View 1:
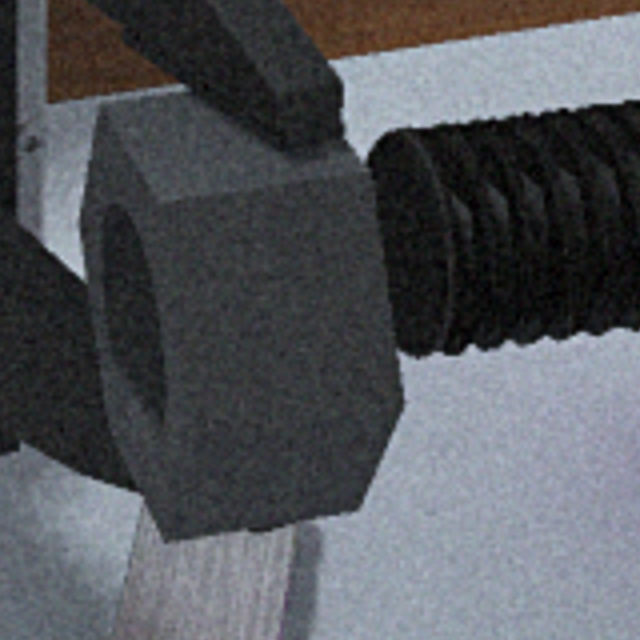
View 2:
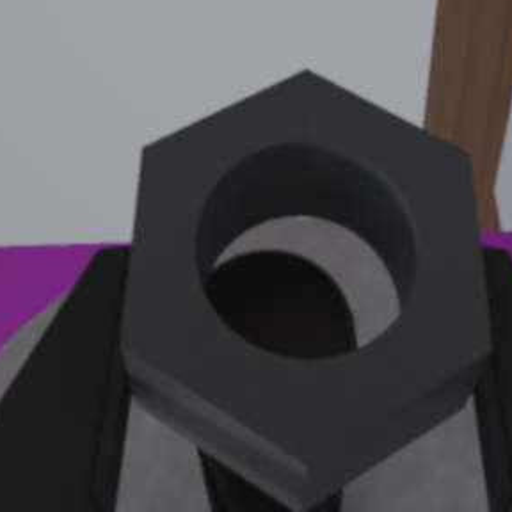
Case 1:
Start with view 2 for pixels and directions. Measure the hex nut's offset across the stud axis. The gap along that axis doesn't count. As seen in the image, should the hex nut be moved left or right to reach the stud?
Left
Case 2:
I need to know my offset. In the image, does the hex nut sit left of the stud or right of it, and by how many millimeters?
Right of it, 4 mm
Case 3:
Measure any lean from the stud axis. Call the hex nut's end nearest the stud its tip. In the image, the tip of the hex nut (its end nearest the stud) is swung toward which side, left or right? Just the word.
left
